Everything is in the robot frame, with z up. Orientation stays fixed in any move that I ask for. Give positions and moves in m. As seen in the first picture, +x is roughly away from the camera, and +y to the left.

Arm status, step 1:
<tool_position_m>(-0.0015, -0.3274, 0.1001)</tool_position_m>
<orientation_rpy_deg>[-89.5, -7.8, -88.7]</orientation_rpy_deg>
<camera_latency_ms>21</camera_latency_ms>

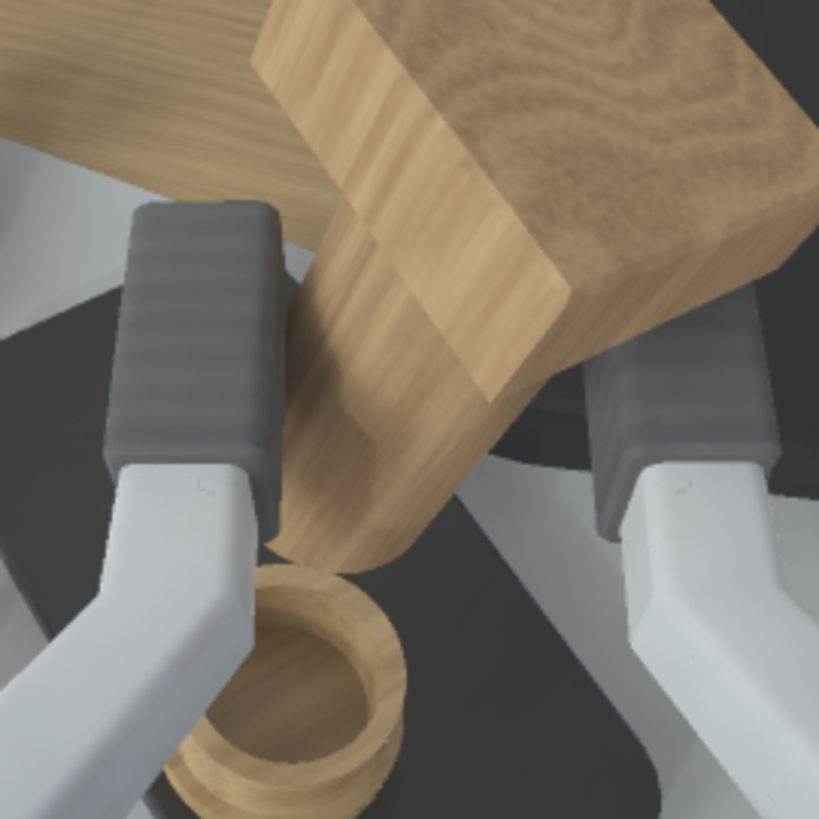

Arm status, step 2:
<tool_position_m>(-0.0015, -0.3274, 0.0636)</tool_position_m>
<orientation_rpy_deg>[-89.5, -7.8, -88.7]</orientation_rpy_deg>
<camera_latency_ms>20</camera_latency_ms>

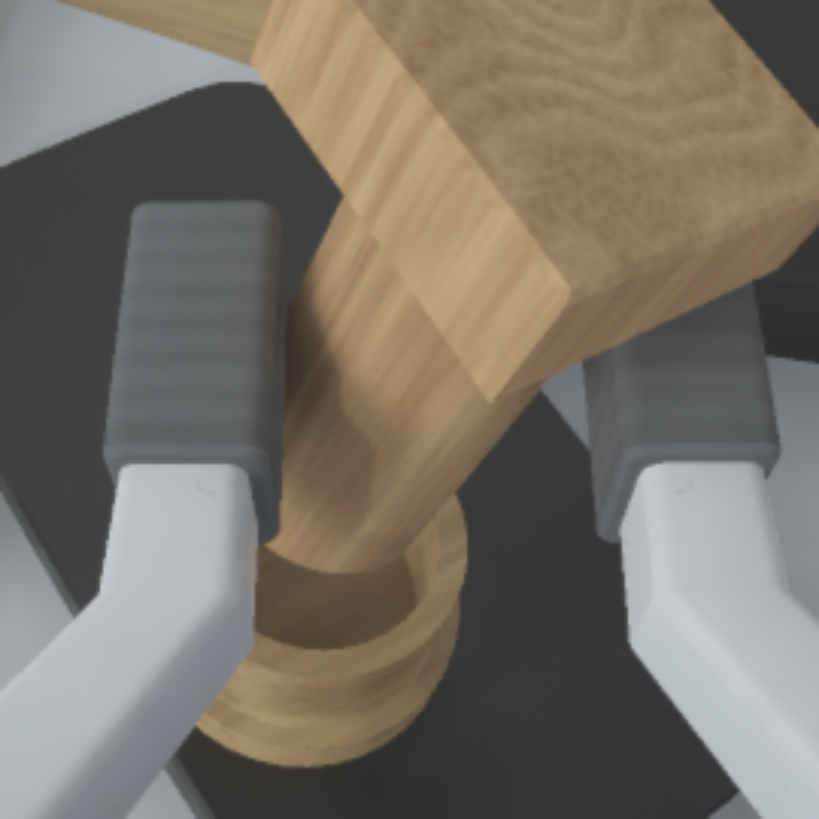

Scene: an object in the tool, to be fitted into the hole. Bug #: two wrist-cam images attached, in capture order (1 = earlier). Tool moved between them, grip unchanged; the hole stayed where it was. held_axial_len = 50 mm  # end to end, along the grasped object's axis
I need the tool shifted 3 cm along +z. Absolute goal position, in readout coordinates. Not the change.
(-0.0015, -0.3274, 0.0936)
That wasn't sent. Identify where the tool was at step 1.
(-0.0015, -0.3274, 0.1001)
